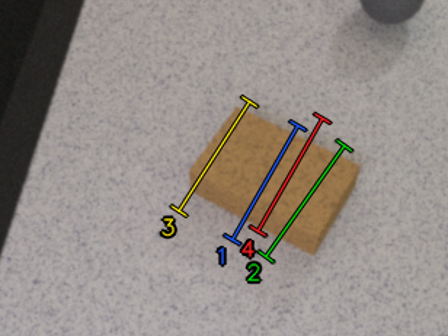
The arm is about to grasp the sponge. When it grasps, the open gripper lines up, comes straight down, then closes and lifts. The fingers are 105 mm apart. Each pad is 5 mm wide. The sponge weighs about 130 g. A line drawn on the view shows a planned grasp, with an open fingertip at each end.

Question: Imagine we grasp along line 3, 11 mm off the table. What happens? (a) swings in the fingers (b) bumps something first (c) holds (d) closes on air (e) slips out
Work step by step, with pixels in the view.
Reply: Open fingertips: (178, 211) and (249, 101)
Way in: clear.
The fingers overlap it by 16 mm from their tips.
Width at the pads: 62 mm
Once gripped, the pads press on it head-on.
Weight: about 130 g
Center of mass: (273, 178), 48 mm horizontally from the middle of where it's gripped
The pads can hold that.
Answer: c
